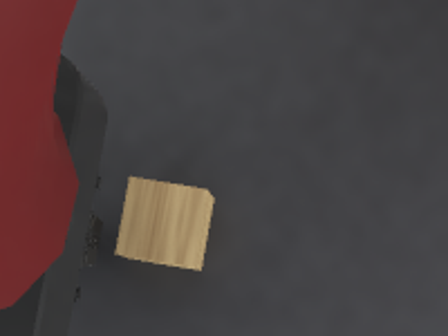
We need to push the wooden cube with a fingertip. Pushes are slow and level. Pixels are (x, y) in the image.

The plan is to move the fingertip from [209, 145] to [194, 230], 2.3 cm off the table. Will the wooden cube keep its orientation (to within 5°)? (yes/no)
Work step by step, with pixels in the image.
In the image, it goes mostly down.
The center of mass is at [166, 224].
The push's line passes right of the center of mass.
Pushing down, right of the center of mass, turns it clockwise.
Answer: no
